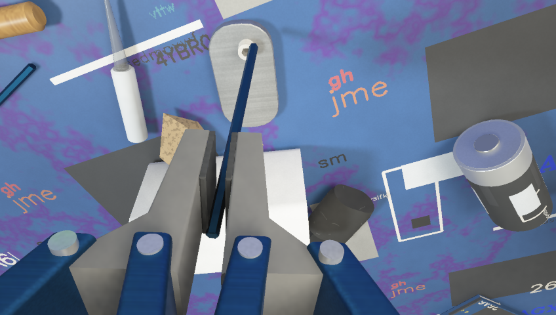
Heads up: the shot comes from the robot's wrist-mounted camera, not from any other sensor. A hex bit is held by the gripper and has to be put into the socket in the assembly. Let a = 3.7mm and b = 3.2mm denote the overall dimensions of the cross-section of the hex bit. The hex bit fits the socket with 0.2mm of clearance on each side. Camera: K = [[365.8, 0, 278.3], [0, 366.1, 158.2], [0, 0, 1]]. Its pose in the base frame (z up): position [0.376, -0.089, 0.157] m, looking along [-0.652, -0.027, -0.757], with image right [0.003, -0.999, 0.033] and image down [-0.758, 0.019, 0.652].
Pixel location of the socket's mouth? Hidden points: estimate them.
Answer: [246, 52]

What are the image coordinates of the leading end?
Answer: [253, 46]

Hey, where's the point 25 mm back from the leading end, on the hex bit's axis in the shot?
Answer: [244, 86]

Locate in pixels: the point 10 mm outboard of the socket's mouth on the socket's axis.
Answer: [245, 63]

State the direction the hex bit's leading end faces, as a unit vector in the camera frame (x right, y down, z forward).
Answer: [0.09, -0.78, 0.62]

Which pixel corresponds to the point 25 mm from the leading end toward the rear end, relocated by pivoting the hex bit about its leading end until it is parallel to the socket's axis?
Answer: [252, 76]

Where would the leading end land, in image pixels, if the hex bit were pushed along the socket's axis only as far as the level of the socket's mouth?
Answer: [253, 42]

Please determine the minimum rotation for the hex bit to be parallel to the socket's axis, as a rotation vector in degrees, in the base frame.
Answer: [7, 11, 0]

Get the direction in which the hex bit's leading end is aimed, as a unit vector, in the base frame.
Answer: [0.18, -0.12, -0.98]

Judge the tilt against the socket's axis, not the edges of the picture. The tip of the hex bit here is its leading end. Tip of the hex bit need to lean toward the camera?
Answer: No

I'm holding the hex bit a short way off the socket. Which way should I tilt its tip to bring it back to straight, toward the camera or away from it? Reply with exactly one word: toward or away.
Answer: away

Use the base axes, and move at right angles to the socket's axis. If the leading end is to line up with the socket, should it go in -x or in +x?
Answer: -x

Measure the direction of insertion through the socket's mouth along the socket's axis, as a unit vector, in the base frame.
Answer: [0.00, 0.00, -1.00]

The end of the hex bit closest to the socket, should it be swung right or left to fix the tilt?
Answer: It should be swung left.

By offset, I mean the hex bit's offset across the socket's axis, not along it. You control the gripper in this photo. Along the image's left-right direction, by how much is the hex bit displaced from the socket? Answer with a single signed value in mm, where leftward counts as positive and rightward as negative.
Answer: -2.9 mm

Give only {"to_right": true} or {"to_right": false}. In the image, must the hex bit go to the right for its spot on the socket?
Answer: {"to_right": false}

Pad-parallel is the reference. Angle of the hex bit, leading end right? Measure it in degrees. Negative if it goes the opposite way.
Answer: 5.1

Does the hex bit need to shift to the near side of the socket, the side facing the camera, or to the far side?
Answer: far

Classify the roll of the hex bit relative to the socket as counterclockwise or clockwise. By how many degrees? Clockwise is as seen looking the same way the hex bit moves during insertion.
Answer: Can't tell exactly from this view: probably between 18.0 deg clockwise and 11.0 deg counterclockwise. I'd look again from closer, or from another side.
